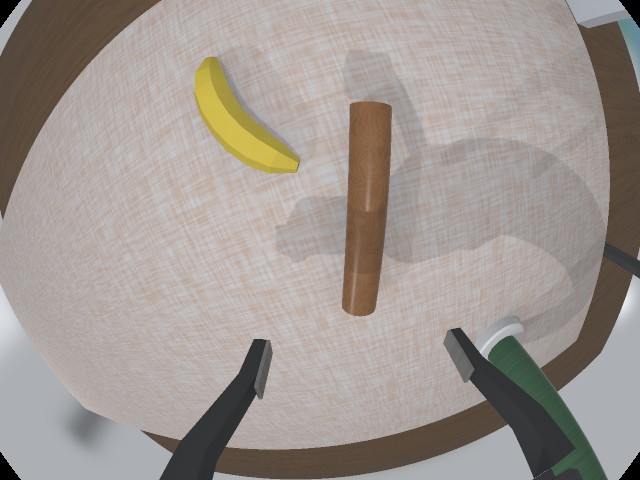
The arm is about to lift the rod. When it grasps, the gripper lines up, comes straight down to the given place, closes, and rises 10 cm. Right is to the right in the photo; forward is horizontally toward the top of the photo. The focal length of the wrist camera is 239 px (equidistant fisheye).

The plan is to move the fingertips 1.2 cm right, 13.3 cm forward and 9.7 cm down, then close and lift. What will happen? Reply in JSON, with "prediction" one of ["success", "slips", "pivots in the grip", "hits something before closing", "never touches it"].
{"prediction": "success"}

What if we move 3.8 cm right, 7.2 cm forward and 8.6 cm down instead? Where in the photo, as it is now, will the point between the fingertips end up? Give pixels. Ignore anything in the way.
(398, 198)
